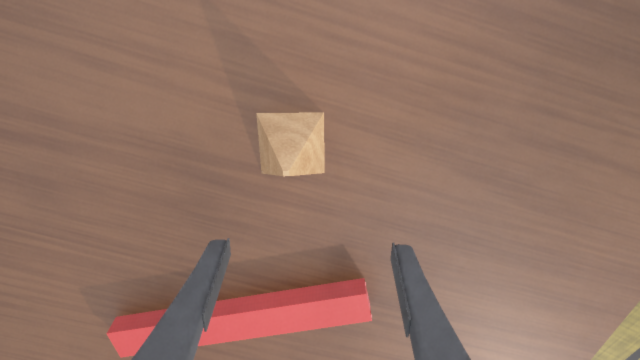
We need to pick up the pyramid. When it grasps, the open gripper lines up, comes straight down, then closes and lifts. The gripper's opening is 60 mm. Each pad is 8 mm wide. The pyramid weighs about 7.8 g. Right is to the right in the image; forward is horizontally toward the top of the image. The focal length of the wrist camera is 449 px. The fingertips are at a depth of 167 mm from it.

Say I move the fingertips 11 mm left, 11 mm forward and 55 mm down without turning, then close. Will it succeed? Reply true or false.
true
